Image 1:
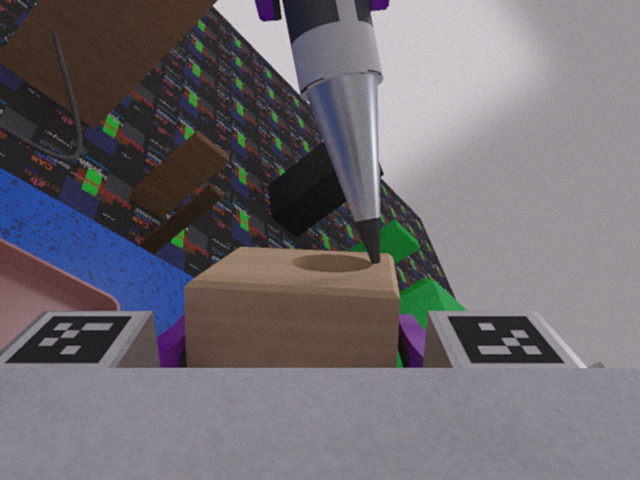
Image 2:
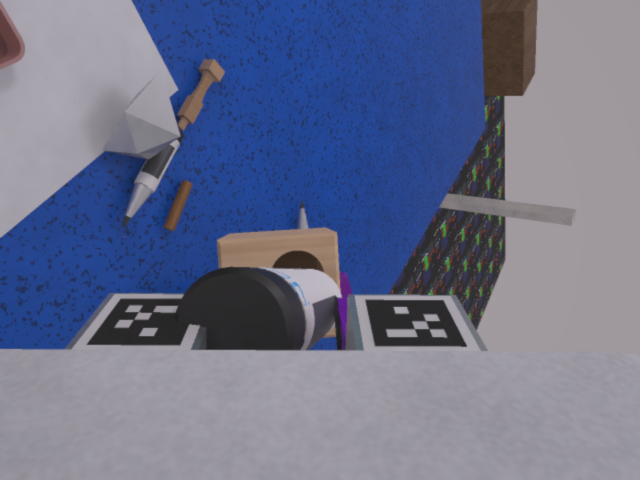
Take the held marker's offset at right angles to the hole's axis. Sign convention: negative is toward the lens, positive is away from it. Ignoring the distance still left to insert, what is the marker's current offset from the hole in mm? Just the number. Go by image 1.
-7.1

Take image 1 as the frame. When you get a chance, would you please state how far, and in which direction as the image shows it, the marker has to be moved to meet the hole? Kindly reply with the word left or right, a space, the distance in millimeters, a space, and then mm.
left 9.6 mm

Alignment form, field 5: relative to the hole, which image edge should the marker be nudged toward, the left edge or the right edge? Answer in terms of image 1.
Left edge

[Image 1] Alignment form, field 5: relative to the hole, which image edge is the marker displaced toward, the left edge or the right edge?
Right edge

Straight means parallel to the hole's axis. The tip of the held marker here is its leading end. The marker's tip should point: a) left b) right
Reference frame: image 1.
a

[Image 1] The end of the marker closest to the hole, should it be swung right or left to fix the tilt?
It should be swung left.

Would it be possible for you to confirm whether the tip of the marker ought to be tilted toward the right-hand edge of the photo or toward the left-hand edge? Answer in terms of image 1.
It ought to be tilted toward the left-hand edge.

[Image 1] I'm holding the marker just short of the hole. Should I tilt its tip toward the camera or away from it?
Away from the camera.
